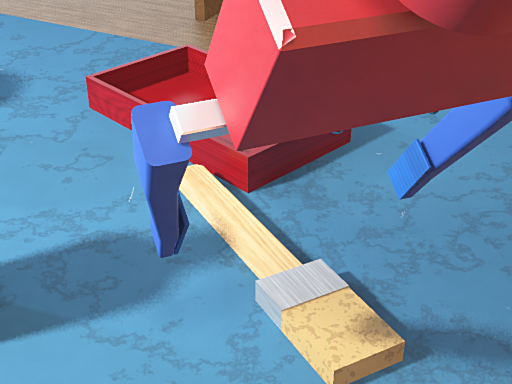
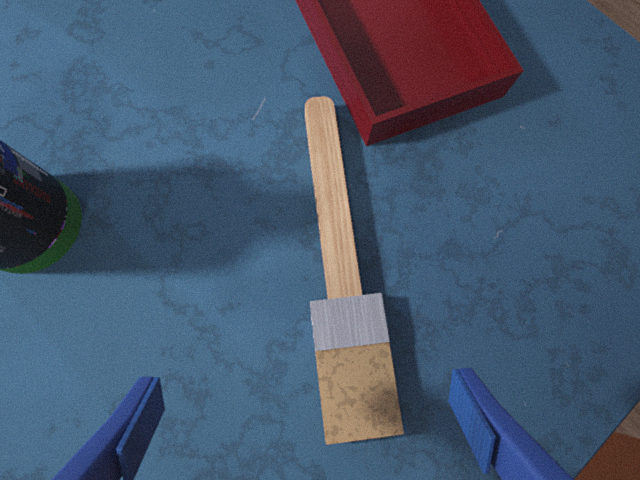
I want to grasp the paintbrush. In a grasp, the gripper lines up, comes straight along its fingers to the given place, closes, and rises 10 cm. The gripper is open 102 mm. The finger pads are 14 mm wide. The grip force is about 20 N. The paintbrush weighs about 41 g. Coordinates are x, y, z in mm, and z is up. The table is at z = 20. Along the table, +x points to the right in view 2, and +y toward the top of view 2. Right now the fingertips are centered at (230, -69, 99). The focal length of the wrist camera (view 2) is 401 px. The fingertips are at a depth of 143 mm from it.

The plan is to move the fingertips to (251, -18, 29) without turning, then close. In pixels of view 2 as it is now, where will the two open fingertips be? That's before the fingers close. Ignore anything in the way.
(253, 282) and (436, 279)

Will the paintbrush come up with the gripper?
Yes
